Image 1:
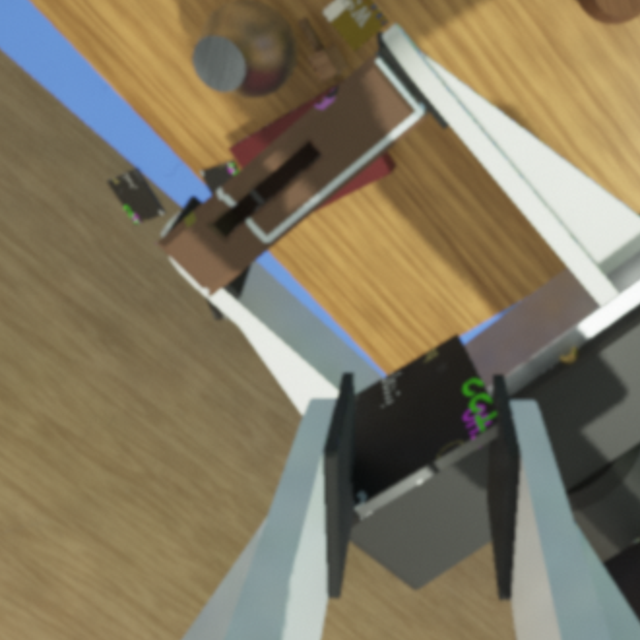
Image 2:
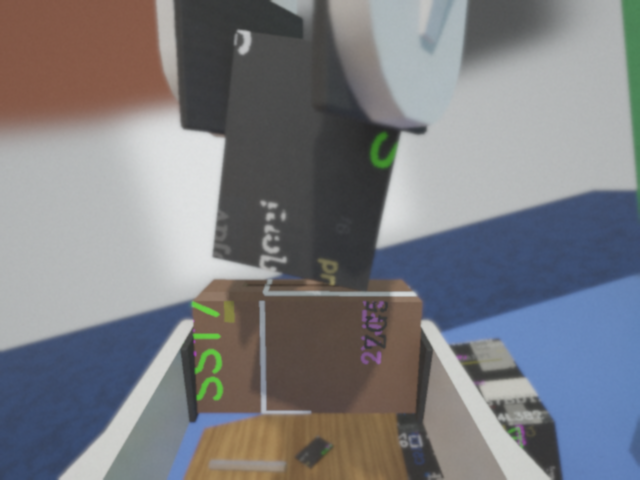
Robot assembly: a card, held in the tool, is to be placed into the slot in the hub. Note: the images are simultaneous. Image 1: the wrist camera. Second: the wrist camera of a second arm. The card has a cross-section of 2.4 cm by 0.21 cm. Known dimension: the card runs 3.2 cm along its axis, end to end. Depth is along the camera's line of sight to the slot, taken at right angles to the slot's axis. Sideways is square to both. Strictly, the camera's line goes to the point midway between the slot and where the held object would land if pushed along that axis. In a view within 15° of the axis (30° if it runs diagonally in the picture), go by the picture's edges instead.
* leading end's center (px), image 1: (404, 370)
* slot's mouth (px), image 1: (265, 191)
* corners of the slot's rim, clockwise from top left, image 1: (211, 225), (308, 141), (322, 156), (224, 239)
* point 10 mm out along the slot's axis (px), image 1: (252, 205)
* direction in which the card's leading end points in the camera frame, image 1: [-0.17, -0.24, 0.96]
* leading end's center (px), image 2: (288, 273)
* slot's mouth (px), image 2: (293, 283)
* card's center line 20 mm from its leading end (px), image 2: (310, 138)
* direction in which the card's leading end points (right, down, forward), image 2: [-0.17, 0.96, 0.22]
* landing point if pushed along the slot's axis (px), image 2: (288, 360)
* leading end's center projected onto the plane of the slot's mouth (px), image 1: (406, 336)
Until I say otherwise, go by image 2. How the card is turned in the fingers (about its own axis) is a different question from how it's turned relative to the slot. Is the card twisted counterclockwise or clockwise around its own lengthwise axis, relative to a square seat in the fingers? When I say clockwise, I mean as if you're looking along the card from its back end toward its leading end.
counterclockwise
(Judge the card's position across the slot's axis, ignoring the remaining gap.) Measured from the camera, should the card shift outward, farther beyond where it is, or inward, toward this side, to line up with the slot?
Outward
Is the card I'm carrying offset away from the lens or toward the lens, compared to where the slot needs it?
It's offset toward the lens.
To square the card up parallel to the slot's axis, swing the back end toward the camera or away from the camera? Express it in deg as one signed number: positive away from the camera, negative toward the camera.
4
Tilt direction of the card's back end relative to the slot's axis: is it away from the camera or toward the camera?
toward
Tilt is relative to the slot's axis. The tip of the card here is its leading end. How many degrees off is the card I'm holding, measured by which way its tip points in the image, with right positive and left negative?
-9°
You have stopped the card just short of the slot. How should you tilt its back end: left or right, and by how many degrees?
Left, 9°
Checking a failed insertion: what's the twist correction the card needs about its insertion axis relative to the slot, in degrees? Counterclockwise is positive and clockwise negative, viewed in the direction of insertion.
10°
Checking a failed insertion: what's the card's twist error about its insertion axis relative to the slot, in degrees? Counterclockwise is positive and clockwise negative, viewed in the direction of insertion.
-10°
